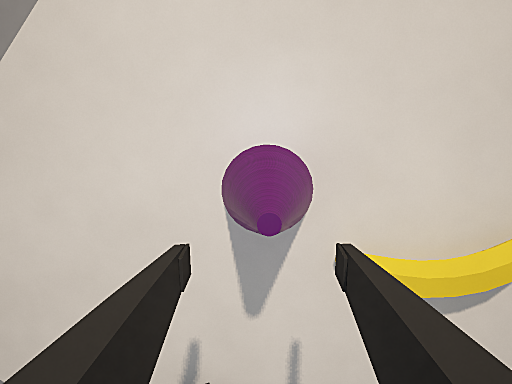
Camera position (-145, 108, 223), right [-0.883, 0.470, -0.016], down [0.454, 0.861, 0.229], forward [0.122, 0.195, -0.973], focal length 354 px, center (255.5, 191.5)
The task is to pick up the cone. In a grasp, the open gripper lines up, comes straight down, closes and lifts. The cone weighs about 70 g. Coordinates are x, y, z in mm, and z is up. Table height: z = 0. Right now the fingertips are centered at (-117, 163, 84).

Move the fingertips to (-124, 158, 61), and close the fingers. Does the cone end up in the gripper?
Yes.

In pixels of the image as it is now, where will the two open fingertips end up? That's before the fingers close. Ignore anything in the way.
(206, 224) and (333, 224)

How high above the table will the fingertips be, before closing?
61 mm

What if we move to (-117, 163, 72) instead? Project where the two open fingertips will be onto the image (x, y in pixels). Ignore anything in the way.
(195, 248) and (330, 247)

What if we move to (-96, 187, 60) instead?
(187, 296) and (308, 296)

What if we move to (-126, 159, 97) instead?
(199, 254) and (360, 254)

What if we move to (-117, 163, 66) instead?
(197, 242) and (327, 242)
